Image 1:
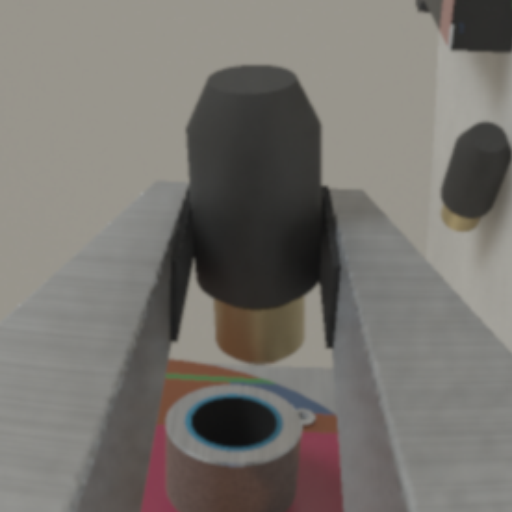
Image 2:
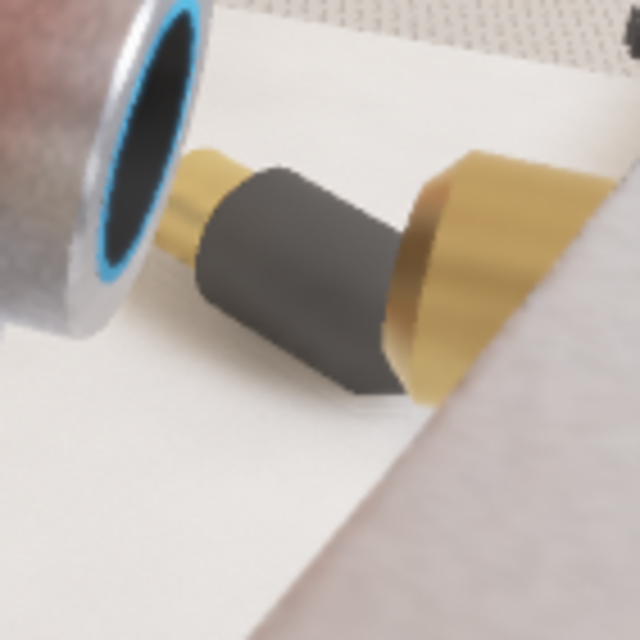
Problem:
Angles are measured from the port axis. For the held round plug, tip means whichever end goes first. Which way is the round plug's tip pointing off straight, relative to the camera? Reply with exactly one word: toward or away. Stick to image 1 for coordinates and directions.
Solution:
away

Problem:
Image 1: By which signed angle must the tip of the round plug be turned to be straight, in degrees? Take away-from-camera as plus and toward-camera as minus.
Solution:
-4°

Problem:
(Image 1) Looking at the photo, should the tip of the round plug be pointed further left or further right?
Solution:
It should be pointed further left.

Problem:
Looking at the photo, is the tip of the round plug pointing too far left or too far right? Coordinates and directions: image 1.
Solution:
It's pointing too far right.

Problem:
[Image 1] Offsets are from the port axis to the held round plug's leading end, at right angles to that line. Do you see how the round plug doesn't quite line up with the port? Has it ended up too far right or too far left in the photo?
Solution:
It's ended up too far right.
